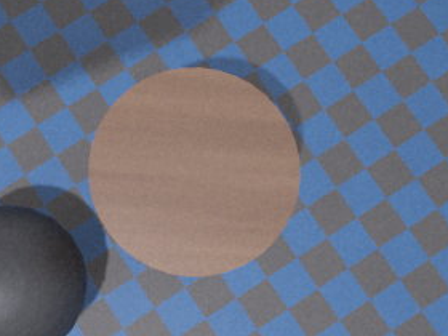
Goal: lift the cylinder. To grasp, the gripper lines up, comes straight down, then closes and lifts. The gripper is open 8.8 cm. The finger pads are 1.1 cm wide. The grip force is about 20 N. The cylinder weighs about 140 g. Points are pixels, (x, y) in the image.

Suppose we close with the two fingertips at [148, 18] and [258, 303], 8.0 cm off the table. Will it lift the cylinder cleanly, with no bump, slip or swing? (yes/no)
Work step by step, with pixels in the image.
Way in: clear.
Between the pads: nothing. They close 0.3 cm short of it.
Answer: no
